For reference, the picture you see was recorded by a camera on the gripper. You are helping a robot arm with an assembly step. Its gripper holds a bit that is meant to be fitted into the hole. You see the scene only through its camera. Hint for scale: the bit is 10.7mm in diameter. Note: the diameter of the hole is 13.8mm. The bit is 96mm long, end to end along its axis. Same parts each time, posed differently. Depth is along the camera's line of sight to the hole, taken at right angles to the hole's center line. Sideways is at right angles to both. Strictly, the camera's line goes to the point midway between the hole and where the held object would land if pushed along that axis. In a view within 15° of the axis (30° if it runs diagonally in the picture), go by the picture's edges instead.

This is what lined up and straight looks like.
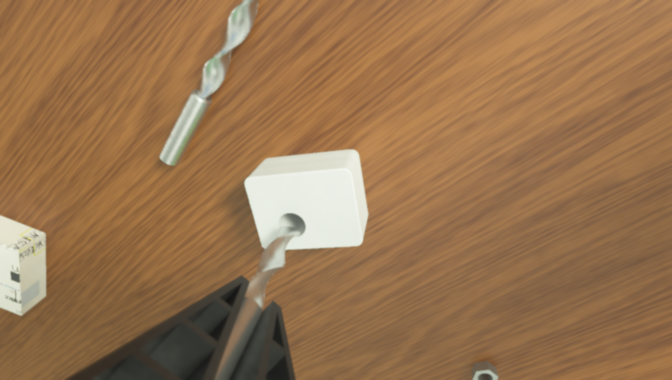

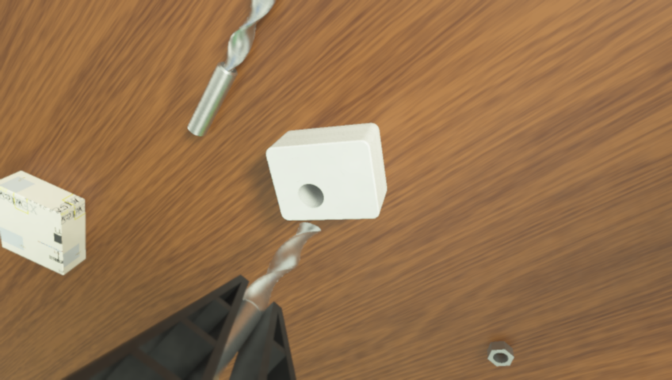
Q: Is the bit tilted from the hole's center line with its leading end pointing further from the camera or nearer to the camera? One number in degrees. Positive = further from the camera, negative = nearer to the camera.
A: -5.4
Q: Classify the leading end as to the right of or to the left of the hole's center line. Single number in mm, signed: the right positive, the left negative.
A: +8
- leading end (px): (310, 227)
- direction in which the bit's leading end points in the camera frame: [0.36, -0.47, 0.81]
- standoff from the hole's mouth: 18 mm

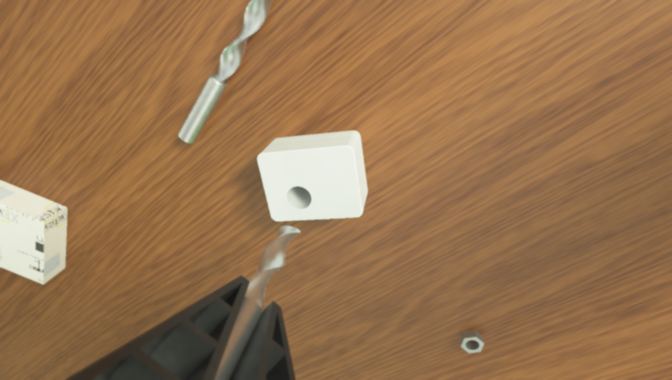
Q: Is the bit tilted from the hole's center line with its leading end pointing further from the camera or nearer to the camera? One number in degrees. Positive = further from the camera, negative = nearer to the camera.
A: -0.2
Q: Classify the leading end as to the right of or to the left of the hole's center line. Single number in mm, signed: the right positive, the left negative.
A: +4
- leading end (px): (289, 230)
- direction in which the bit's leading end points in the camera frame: [0.18, -0.42, 0.89]
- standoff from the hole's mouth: 29 mm

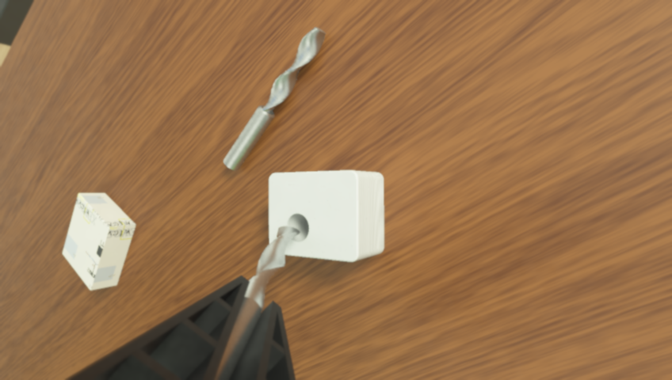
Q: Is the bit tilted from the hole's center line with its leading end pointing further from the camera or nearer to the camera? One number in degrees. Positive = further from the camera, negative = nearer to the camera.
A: +17.5
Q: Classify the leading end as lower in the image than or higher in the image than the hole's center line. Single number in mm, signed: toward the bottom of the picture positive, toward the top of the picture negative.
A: +1
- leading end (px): (289, 230)
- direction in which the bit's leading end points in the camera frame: [0.17, -0.42, 0.89]
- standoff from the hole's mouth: 5 mm

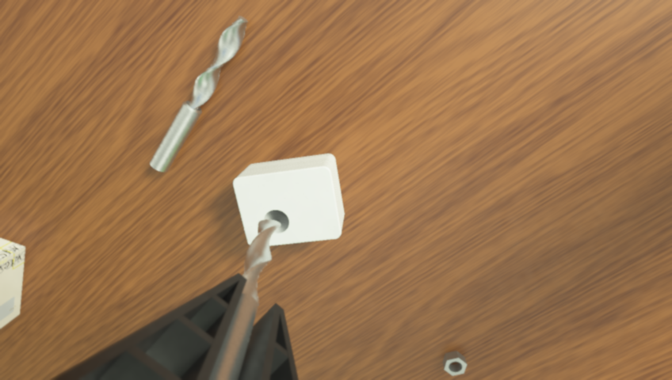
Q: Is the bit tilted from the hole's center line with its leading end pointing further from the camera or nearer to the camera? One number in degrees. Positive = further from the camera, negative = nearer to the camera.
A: -4.9
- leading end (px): (269, 223)
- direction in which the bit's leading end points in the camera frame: [0.03, -0.45, 0.89]
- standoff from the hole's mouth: 22 mm
